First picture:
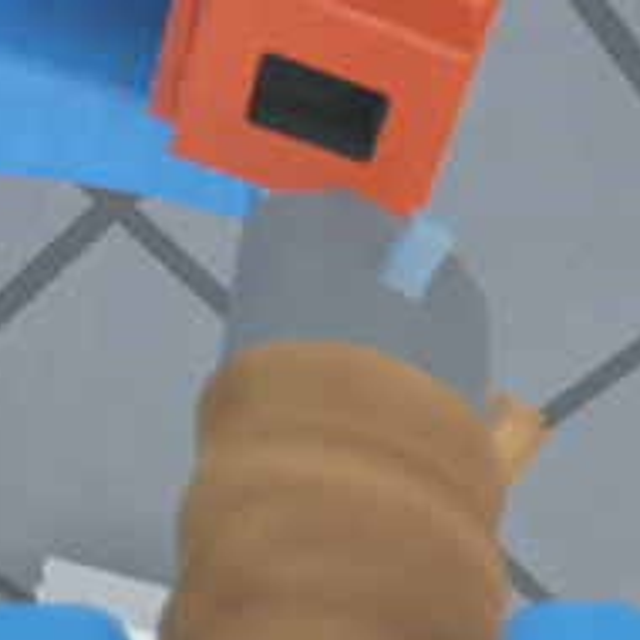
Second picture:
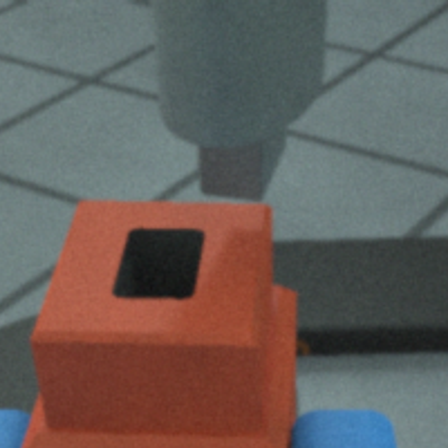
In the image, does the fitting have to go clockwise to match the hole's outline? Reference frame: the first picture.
No.
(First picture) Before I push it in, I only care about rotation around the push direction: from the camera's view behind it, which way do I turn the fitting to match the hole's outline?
Counterclockwise
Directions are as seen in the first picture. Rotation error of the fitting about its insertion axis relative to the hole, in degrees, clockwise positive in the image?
+10
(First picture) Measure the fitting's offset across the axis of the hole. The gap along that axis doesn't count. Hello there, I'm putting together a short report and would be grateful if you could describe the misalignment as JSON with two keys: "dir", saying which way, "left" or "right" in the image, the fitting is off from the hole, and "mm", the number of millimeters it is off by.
{"dir": "right", "mm": 3.6}
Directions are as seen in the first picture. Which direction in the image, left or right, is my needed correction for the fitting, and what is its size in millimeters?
Left, 3.6 mm
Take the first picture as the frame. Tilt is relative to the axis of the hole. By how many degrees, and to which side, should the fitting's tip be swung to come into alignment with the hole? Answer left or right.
2 degrees, left
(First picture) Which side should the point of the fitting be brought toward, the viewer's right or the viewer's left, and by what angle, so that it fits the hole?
The viewer's left, 2°
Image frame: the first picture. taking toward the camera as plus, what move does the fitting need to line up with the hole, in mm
+5.6 mm
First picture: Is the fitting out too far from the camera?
Yes
